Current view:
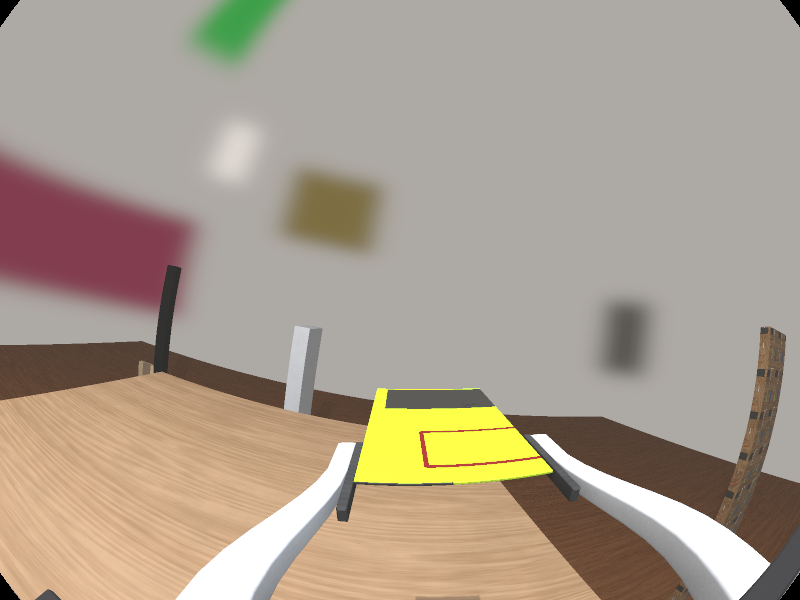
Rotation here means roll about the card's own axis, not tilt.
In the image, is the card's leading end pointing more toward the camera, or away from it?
Away
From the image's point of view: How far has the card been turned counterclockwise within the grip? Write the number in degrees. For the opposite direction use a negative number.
-1
